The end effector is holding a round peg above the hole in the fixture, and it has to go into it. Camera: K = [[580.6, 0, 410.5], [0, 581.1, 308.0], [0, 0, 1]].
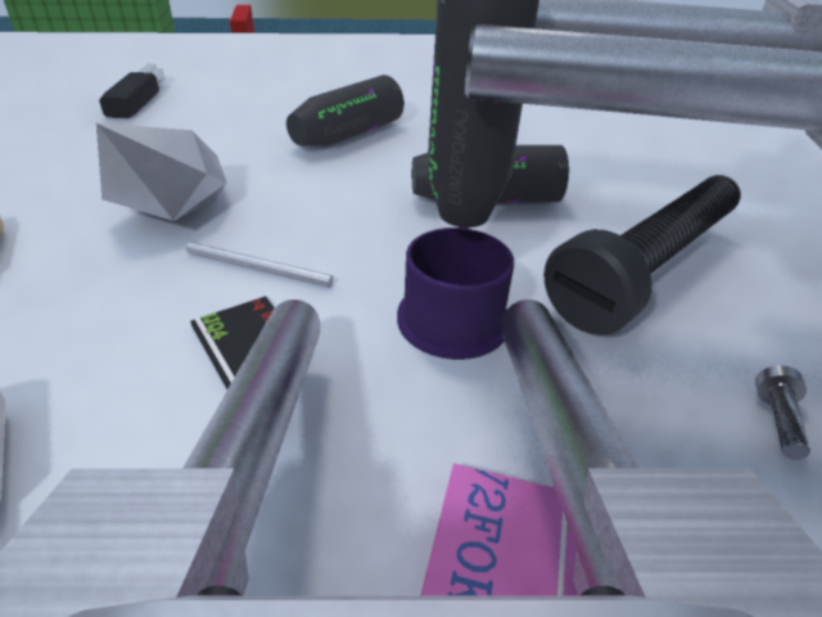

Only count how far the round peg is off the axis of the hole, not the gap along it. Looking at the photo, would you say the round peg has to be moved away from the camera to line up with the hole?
No
